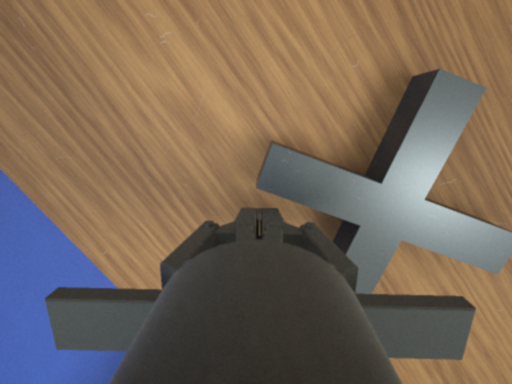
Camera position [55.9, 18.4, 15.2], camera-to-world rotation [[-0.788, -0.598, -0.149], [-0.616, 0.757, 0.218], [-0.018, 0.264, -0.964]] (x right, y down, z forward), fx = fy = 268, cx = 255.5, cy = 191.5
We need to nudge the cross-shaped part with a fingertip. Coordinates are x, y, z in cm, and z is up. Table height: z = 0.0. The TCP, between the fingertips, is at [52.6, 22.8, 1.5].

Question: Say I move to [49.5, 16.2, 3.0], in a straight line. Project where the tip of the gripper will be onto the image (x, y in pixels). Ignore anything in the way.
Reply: [402, 170]

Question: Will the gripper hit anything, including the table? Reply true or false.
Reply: true

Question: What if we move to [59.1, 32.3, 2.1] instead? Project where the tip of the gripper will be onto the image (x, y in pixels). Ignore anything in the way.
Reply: [64, 283]
